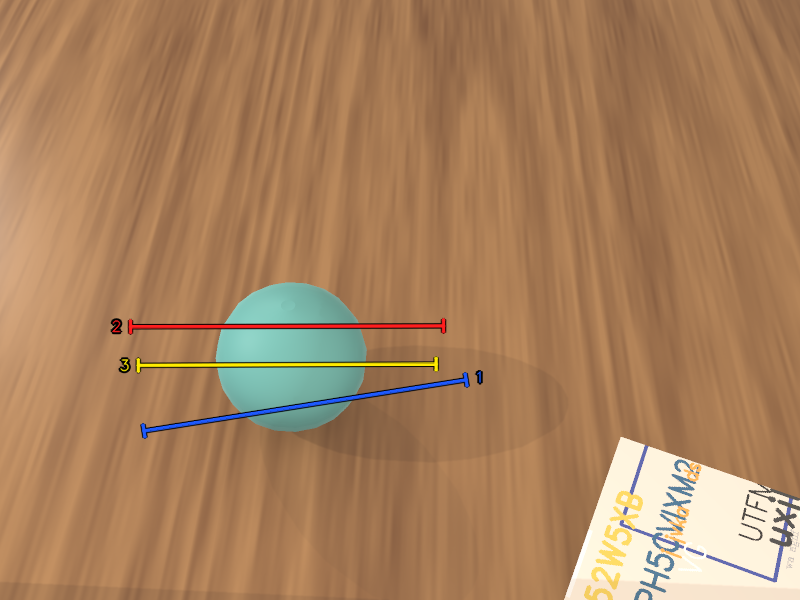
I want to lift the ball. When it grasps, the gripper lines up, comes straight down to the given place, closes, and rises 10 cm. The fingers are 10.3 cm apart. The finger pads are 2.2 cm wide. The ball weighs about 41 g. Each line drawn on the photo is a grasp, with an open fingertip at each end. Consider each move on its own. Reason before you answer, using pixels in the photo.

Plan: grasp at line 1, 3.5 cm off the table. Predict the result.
Open fingertips: [143, 430] and [466, 379]
Way in: clear.
The fingers overlap it by 0.8 cm from their tips.
They meet a corner or a slope.
That's too steep for friction to hold.
Answer: It slips out as the fingers close.

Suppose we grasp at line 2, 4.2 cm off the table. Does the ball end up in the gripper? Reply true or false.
Open fingertips: [130, 326] and [443, 325]
Way in: clear.
The fingers overlap it by 0.9 cm from their tips.
They meet a corner or a slope.
That's too steep for friction to hold.
Answer: false
